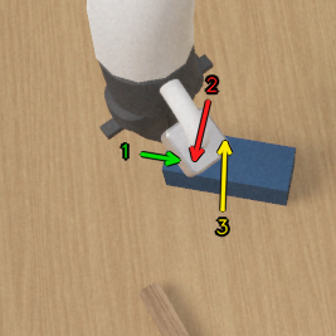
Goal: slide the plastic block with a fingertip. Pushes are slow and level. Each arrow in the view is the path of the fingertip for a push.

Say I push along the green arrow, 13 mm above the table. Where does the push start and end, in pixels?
From (142, 154) to (177, 160)

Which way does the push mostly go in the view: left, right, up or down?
right

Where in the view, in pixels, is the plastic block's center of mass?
(229, 166)

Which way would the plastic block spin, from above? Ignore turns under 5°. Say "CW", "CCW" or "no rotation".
no rotation
